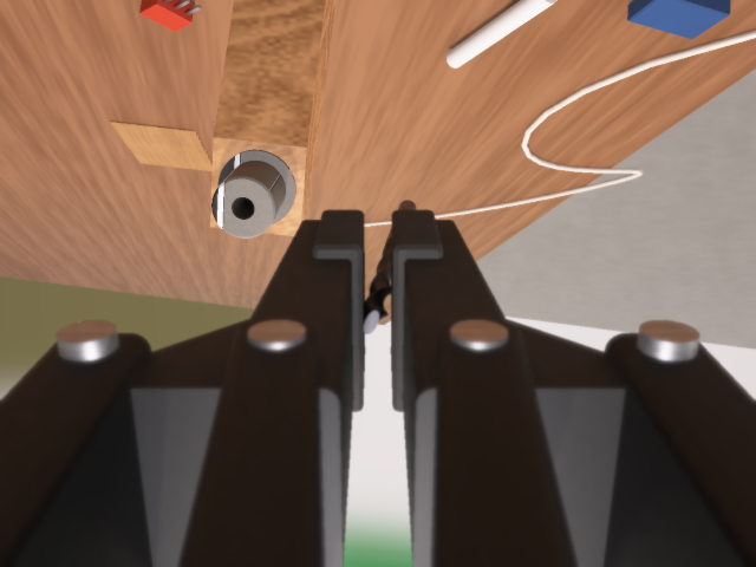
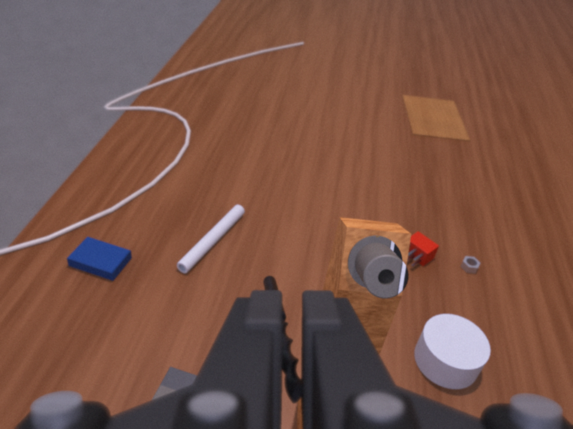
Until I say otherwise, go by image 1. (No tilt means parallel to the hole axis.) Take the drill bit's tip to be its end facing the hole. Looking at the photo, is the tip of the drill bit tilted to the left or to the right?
To the right.
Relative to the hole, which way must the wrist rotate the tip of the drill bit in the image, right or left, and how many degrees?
Left, 5.1 degrees
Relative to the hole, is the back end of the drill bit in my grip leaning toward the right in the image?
No
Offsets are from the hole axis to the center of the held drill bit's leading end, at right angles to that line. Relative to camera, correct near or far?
Far
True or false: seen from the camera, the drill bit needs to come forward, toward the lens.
False
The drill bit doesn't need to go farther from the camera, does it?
Yes, it does.
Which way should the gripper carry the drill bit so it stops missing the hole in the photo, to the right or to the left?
It should carry it to the left.
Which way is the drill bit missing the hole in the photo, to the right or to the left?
It's missing it to the right.
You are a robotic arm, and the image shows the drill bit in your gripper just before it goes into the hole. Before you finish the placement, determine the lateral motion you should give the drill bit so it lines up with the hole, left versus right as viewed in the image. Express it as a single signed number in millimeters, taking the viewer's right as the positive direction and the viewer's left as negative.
-29.1 mm
